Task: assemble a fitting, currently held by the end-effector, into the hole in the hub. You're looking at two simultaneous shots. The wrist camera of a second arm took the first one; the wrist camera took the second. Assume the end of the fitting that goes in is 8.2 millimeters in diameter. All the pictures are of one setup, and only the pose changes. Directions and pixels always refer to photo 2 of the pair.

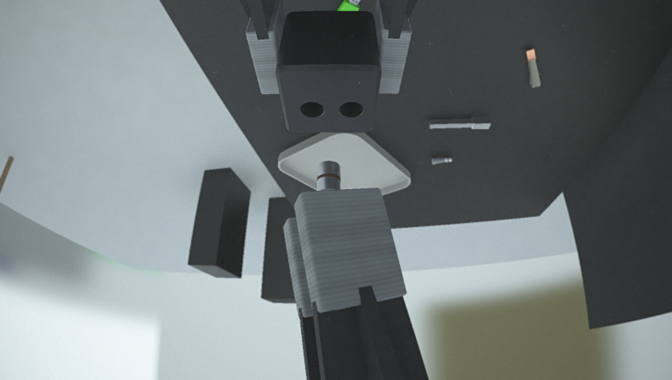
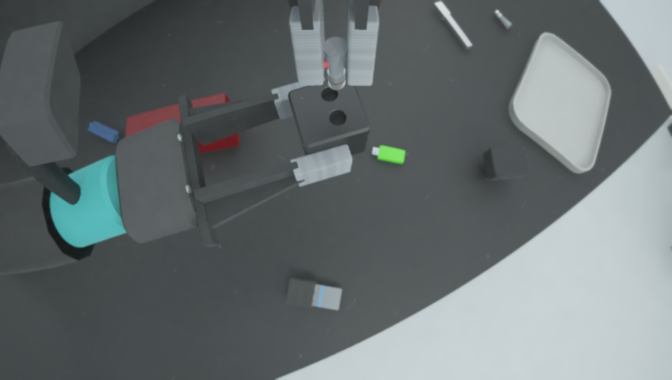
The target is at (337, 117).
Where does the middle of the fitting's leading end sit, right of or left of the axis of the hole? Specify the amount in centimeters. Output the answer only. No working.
0.02 cm left
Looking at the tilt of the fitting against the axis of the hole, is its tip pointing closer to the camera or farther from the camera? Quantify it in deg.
0°
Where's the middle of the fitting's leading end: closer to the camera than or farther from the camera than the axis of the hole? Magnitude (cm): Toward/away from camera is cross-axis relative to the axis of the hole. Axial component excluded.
0.71 cm farther
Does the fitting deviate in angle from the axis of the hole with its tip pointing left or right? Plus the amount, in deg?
0°
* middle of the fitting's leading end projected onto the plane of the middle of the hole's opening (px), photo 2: (337, 105)
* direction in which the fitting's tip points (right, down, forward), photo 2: [0.01, 0.21, 0.98]

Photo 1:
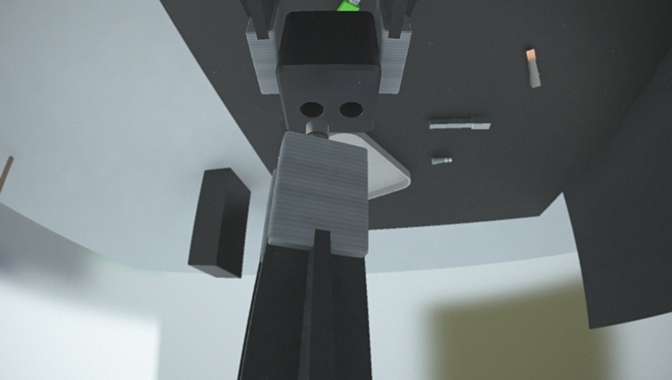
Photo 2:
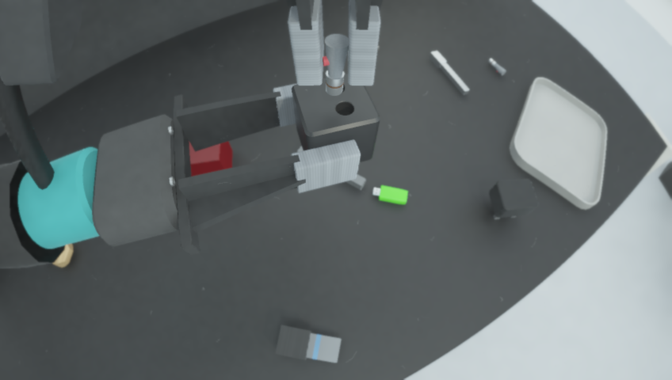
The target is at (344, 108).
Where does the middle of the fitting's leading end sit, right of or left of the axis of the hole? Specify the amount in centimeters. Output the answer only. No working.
0.56 cm left
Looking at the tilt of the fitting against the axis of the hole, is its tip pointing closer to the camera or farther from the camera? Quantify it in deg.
0°
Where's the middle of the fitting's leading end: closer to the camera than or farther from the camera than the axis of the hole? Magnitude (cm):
0.10 cm farther
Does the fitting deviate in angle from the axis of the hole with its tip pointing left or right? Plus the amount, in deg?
2° left
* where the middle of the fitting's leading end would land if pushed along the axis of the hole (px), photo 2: (333, 106)
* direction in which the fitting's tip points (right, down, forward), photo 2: [-0.05, 0.45, 0.89]

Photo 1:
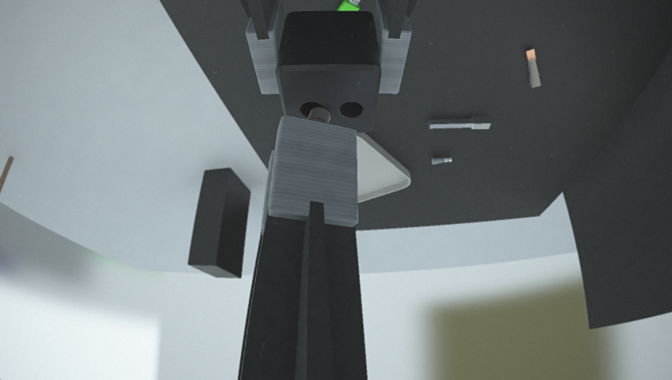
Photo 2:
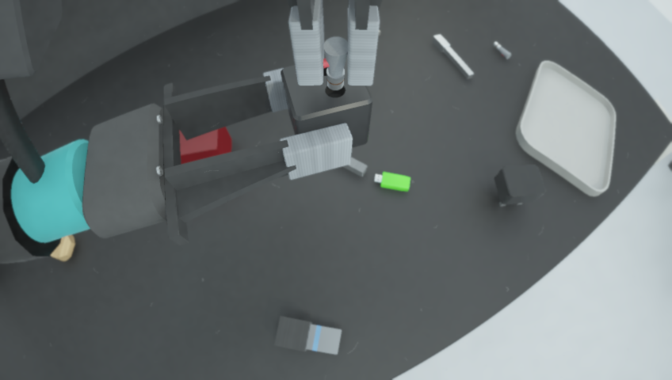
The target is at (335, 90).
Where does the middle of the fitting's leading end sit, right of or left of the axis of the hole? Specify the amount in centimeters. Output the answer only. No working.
0.01 cm right
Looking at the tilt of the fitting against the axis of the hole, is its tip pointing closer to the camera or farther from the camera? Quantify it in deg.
12° farther
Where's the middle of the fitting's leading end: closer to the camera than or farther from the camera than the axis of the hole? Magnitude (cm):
0.35 cm farther
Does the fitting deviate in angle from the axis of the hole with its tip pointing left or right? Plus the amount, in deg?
2° left
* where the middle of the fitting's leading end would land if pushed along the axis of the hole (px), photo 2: (335, 84)
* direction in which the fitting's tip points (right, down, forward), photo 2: [-0.02, 0.22, 0.97]

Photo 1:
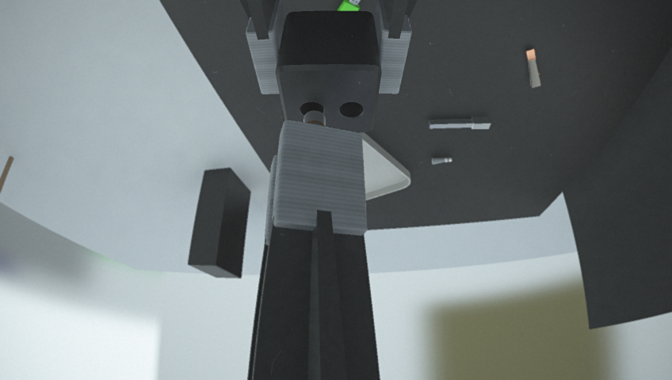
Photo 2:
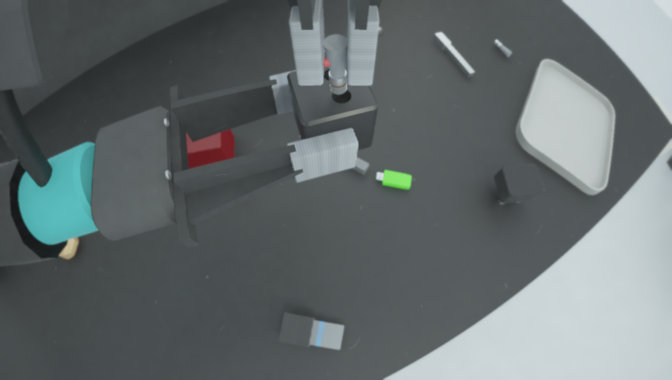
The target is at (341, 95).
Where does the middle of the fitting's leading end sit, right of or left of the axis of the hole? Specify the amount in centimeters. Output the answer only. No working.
0.14 cm left
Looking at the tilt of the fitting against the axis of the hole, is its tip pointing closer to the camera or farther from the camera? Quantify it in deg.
0°
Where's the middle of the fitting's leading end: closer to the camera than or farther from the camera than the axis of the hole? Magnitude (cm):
0.09 cm farther
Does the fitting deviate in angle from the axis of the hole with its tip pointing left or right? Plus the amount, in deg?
2° right
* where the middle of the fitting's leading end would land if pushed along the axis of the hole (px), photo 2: (338, 94)
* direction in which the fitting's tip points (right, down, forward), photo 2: [0.05, 0.39, 0.92]

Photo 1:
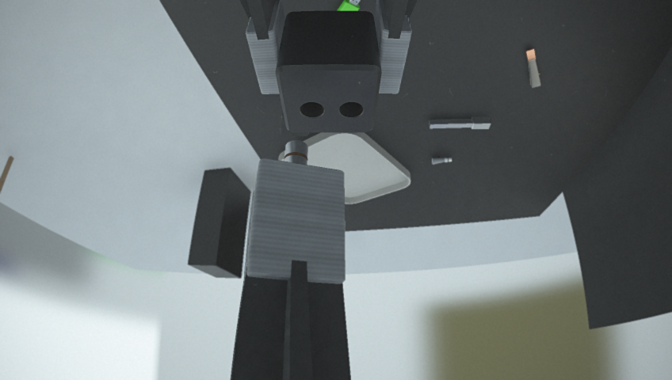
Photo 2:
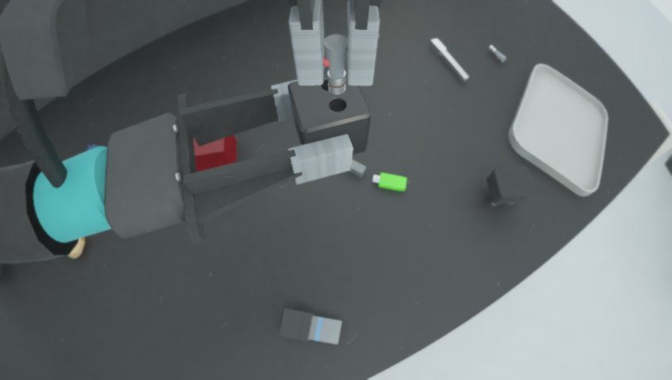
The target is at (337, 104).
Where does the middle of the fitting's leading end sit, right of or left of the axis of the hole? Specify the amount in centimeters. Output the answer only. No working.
0.03 cm left
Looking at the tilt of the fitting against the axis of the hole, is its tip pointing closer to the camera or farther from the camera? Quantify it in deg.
0°
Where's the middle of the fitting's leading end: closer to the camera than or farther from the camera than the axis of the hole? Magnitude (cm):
0.48 cm closer
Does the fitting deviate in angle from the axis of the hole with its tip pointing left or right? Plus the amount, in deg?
0°
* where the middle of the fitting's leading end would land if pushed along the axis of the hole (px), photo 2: (337, 111)
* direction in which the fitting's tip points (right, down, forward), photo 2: [0.01, 0.40, 0.92]

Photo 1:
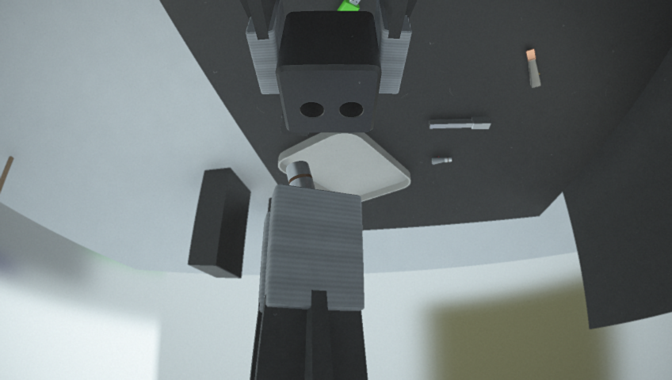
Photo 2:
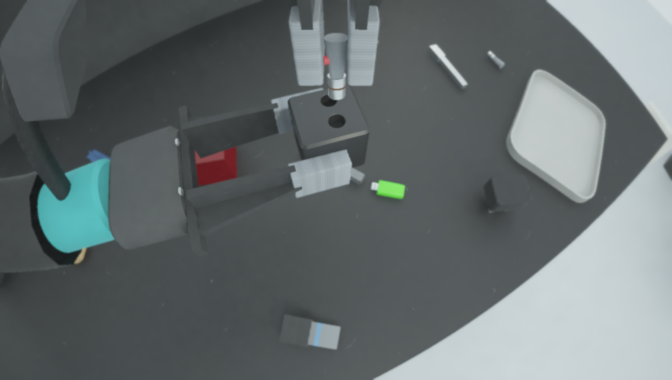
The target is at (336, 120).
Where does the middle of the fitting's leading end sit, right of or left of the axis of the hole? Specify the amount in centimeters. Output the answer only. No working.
0.02 cm right
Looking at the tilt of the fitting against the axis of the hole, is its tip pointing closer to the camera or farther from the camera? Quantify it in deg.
17° closer
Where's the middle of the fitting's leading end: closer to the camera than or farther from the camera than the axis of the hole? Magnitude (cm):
0.42 cm closer
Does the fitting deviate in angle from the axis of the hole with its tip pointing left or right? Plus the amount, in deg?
0°
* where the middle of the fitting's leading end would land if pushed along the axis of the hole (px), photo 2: (337, 127)
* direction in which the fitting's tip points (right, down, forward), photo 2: [0.01, 0.65, 0.76]
